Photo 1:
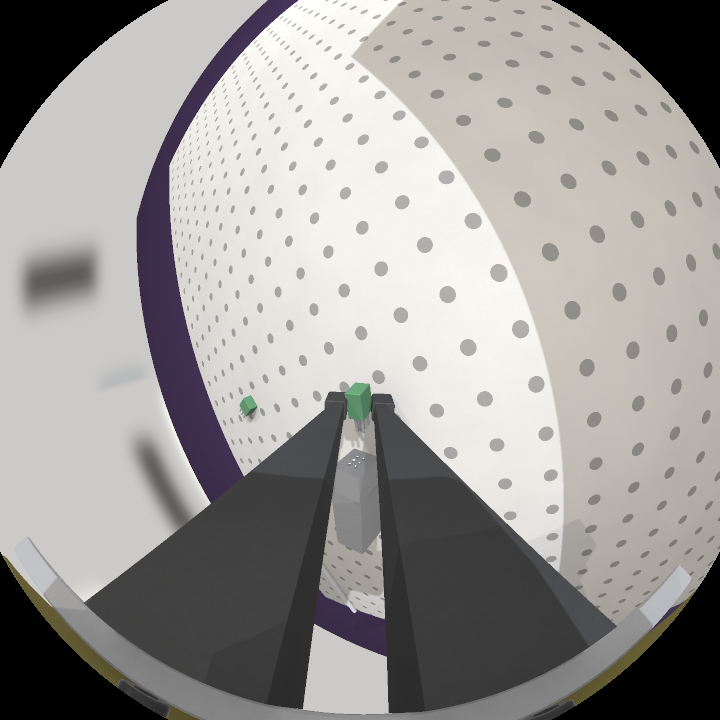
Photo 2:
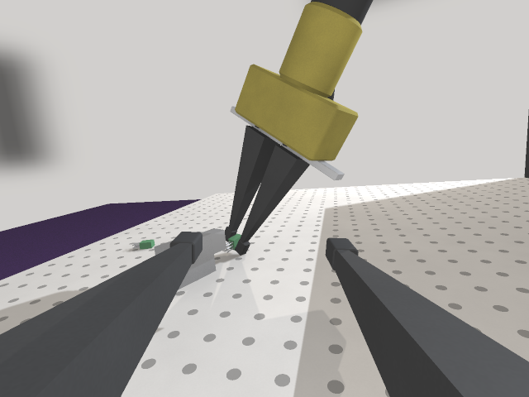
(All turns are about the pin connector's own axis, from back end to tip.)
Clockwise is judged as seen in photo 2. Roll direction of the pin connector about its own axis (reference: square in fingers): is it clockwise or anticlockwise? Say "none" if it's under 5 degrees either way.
Anticlockwise

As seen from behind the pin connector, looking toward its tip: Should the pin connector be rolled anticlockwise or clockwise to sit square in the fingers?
Anticlockwise

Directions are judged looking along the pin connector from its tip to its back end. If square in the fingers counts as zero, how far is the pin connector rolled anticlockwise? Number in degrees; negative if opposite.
+23

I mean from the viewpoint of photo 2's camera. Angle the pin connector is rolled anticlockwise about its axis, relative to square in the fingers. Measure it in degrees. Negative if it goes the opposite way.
+23
